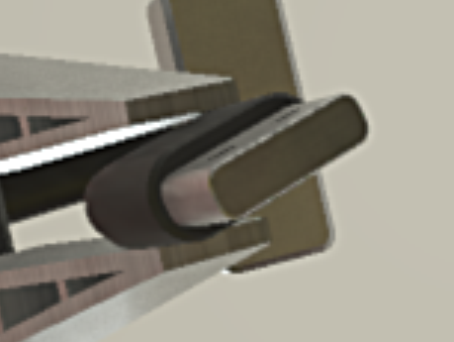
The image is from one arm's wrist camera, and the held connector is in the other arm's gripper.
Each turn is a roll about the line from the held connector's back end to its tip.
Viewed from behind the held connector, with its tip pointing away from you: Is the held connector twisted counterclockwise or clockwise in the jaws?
clockwise
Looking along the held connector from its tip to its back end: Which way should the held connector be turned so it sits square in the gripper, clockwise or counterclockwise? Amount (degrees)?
clockwise, 15°
